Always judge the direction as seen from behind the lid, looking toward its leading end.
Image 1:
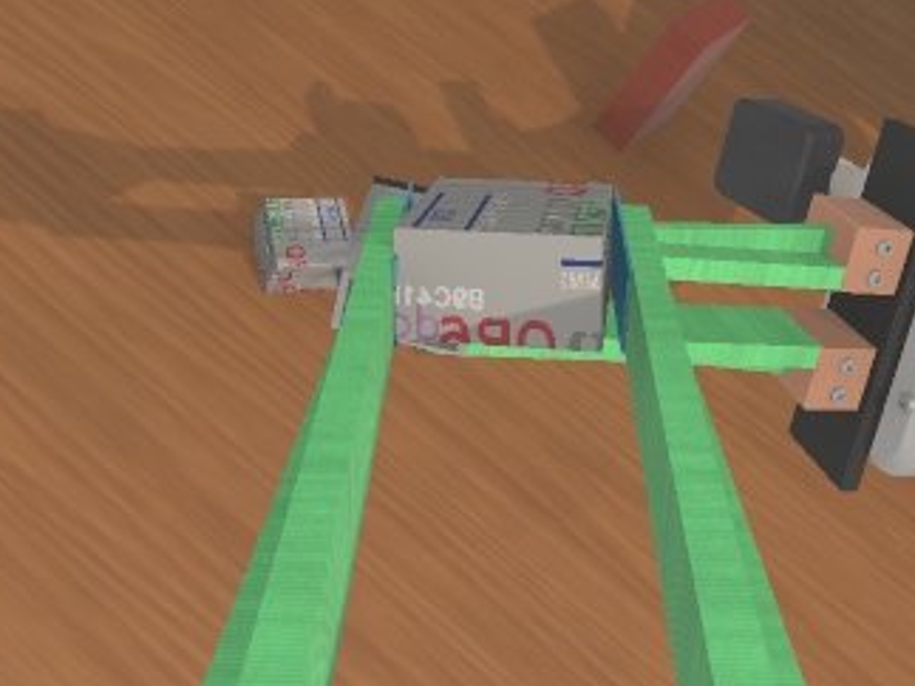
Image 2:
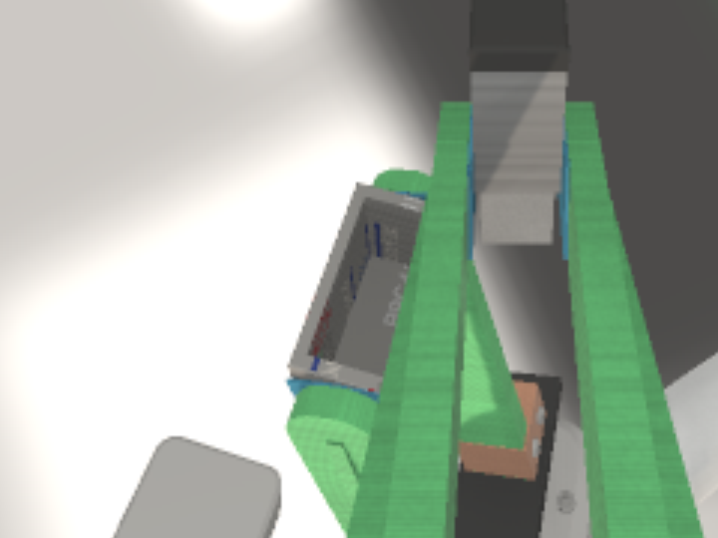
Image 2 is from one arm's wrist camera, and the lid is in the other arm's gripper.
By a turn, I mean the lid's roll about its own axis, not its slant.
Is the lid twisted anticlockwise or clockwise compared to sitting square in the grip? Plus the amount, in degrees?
2 deg anticlockwise
